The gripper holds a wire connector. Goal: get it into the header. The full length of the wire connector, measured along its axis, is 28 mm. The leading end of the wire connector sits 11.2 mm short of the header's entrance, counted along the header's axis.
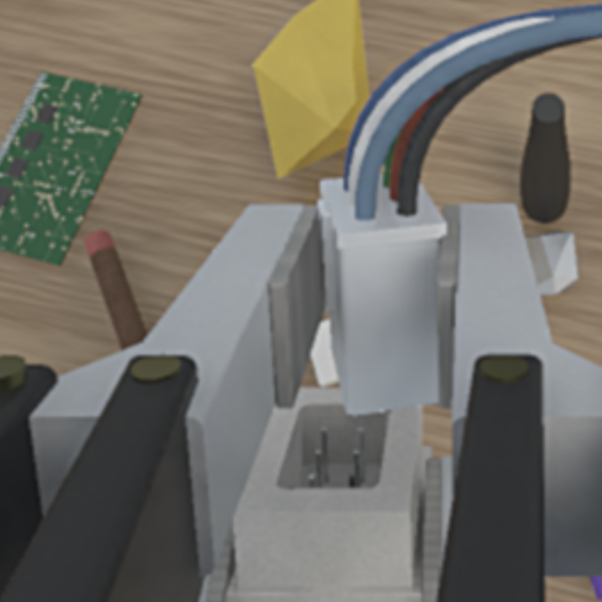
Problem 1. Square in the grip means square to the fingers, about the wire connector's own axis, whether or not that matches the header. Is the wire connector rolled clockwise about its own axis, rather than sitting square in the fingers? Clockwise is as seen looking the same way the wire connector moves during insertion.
no

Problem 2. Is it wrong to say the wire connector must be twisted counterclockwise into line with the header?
Yes

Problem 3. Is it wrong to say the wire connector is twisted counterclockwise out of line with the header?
No

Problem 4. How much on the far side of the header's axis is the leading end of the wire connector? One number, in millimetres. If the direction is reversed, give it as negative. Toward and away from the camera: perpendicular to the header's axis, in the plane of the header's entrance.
0.8

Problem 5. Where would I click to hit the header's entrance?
(336,443)

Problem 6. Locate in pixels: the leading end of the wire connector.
(384,373)

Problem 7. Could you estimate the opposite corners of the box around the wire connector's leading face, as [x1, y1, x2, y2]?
[329, 334, 445, 418]

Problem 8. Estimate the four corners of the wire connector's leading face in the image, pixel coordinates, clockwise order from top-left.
(329,346), (416,334), (445,403), (346,418)

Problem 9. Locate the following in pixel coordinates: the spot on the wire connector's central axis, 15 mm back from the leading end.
(381,283)

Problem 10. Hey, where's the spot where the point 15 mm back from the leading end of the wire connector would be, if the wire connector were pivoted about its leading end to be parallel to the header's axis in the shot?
(381,283)

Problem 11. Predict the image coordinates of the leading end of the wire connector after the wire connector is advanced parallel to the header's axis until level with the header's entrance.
(386,436)
